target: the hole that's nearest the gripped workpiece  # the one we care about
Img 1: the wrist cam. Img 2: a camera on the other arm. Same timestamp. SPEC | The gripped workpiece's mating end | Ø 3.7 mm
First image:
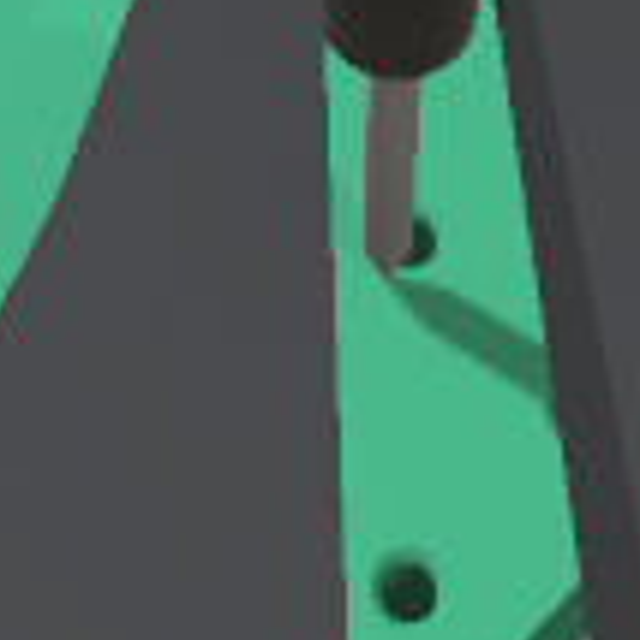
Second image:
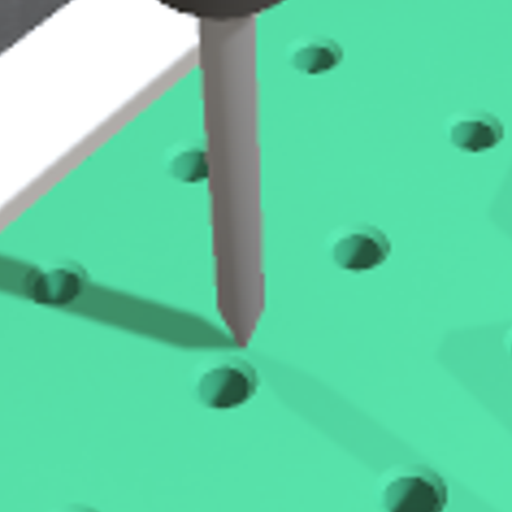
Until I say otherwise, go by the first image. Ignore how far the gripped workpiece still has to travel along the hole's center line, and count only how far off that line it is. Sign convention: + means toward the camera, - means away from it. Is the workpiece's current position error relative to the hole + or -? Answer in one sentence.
The error is +.

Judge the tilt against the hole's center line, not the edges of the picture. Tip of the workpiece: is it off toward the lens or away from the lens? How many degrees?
Toward the lens, 3.3°

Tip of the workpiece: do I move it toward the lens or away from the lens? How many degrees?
Away from the lens, 3.3°

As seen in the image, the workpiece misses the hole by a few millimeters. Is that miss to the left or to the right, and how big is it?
To the left, 1.8 mm

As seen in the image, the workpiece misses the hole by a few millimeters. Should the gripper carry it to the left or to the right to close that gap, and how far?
To the right, 1.8 mm
